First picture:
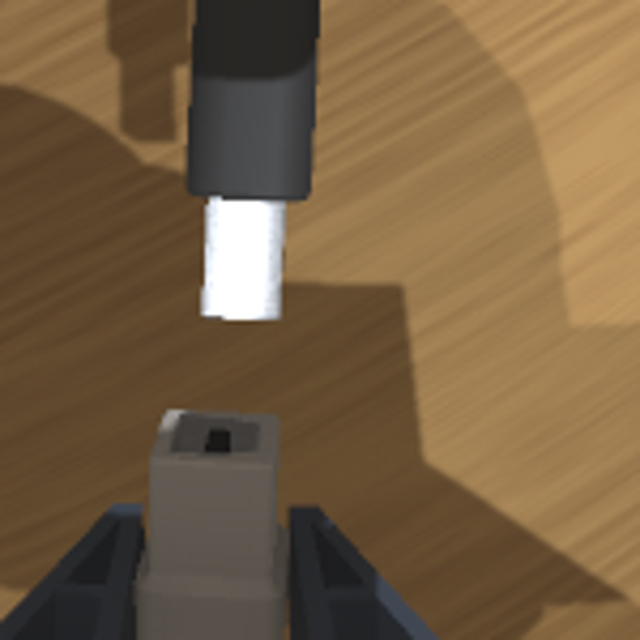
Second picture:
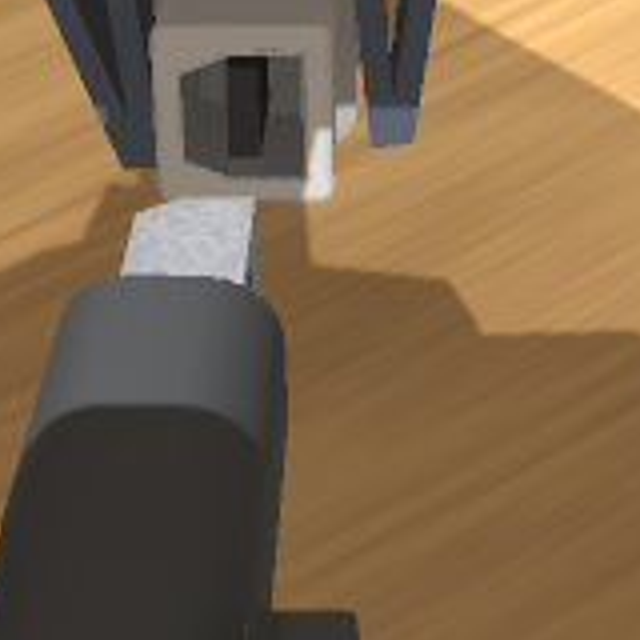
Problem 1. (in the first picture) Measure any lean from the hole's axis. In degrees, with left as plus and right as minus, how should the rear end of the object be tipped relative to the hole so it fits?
+2°
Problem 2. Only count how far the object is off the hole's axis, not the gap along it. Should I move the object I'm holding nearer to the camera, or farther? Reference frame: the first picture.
I should move it nearer.
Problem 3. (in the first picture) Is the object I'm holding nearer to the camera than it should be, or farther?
It's farther than it should be.
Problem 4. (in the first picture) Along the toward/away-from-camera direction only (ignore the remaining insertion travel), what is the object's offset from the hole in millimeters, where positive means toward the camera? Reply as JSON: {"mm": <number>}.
{"mm": -3.8}
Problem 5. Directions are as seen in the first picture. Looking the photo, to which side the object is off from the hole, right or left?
Right
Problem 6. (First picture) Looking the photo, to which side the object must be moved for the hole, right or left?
Left
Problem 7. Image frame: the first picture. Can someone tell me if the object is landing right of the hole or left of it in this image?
It's landing right of it.
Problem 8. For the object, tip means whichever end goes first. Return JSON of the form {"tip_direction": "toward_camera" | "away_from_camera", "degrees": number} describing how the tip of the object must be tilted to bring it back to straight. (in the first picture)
{"tip_direction": "away_from_camera", "degrees": 8}
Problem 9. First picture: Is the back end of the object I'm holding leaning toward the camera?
No.
